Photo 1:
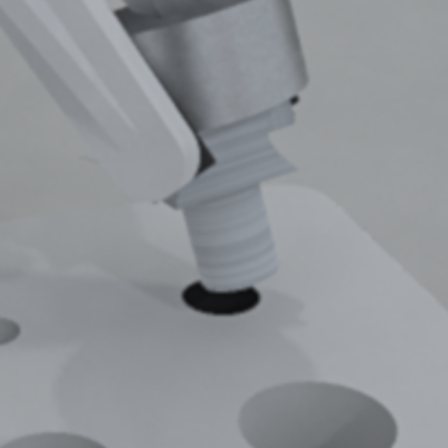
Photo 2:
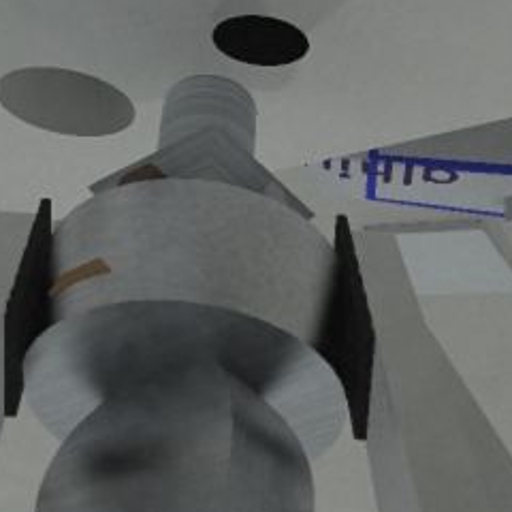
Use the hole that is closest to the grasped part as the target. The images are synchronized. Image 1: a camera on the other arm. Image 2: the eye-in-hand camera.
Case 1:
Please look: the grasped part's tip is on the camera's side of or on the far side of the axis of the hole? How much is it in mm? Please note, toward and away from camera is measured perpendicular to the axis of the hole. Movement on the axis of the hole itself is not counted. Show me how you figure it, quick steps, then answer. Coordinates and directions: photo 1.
Photo 1: tip at (241, 275), hole at (221, 296)
Photo 2: tip at (209, 106), hole at (260, 41)
Let g be the gap along the axis, d the offset away from photo 1's camera, and s the offset to the right in photo 1
s ≈ 2.7 mm
In photo 1 it looks 2.9 mm out along the axis: 0.88 g + 0.48 d = 2.9
In photo 2 it looks -5.0 mm across the axis (right is positive): 0.94 d + 0.35 s = -5.0
Solving: g = 6.7 mm, d = -6.3 mm
Answer: camera's side, 6.3 mm
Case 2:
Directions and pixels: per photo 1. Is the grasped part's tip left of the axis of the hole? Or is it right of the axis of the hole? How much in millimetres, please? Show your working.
Tip at (241, 275), hole at (221, 296)
Gap along the axis ≈ 6.9 mm
Pushed straight in, it lands at (239, 318)
Its miss has a component of 19.4 px right
Scale that way ≈ 7.1 px/mm
Offset = 19.4 / 7.1 = 2.7 mm
Answer: right, 2.7 mm
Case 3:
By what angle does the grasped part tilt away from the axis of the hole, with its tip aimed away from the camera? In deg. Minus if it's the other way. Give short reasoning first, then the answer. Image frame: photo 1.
If it were straight, the grasped part would be seen about 62° from end-on
It's seen about 71° from end-on
Its tail end leans 71 - 62 = 9° away from the camera, so its tip points towards the camera
Answer: -9
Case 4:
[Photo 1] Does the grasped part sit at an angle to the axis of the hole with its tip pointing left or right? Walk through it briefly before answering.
Tip at (241, 275)
30 mm back along its center line: (187, 68)
If it were straight, that would be at (246, 70)
The difference has a component of 59.5 px left
At about 7.66 px/mm, that's 59.5 / 7.66 = 7.8 mm
Its tail end leans asin(7.8 / 30) = 15° that way, so its tip points right
Answer: right
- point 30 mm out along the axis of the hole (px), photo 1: (224, 102)
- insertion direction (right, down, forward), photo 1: [0.03, 0.92, 0.40]
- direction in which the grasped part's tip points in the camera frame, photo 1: [0.27, 0.94, 0.22]
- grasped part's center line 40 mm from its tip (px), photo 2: (179, 416)
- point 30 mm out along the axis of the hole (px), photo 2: (230, 288)
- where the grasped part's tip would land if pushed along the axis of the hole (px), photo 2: (216, 56)
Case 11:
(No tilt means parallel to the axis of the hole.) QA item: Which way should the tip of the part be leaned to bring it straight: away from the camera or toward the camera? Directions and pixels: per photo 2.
The tip should be leaned 17° toward the camera.
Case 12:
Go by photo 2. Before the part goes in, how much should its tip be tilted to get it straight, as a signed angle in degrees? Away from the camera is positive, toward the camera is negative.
-17°
